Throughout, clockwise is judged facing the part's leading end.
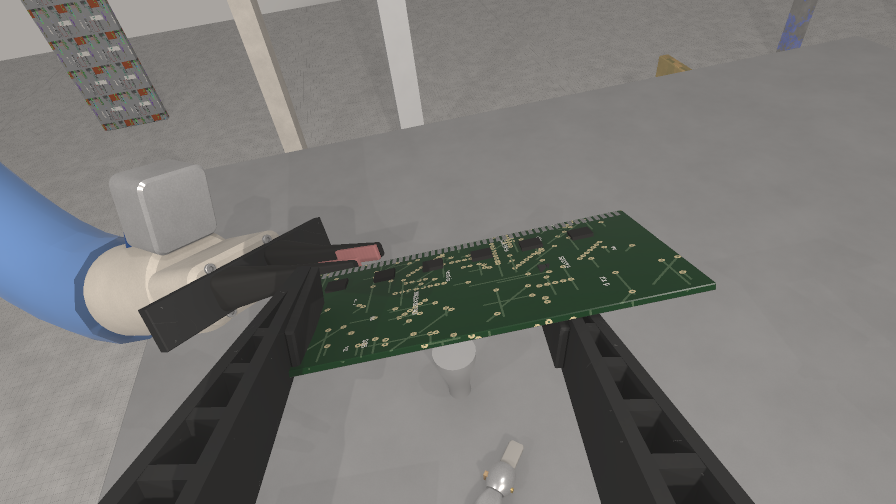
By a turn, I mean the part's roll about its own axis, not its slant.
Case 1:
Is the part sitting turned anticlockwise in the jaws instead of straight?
no
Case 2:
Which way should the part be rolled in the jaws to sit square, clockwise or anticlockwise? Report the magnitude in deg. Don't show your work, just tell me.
anticlockwise, 12°
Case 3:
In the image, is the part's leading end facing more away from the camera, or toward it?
away
